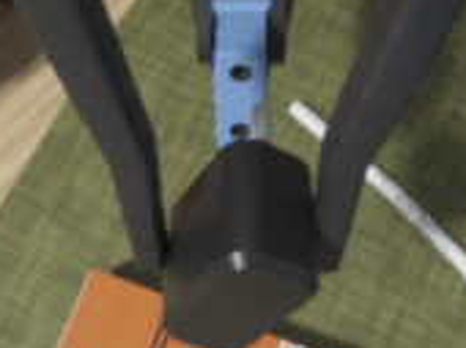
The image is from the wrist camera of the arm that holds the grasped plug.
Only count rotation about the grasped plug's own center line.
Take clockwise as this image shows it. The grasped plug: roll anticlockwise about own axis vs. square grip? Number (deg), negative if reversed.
-31.3
